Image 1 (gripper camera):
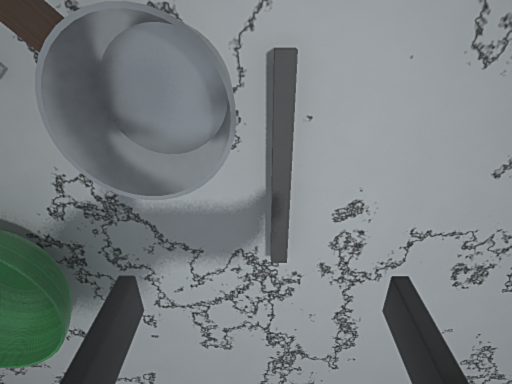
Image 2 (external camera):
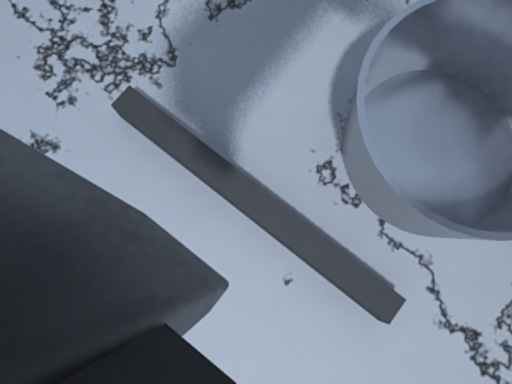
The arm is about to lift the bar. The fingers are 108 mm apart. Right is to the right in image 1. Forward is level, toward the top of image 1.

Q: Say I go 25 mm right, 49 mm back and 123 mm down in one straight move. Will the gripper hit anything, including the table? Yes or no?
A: No
